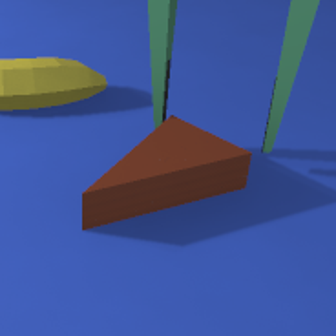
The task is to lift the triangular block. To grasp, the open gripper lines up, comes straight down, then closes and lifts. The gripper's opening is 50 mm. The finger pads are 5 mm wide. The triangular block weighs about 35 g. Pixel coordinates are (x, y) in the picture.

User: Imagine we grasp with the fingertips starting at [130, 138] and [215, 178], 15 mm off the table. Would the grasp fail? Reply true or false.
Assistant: false
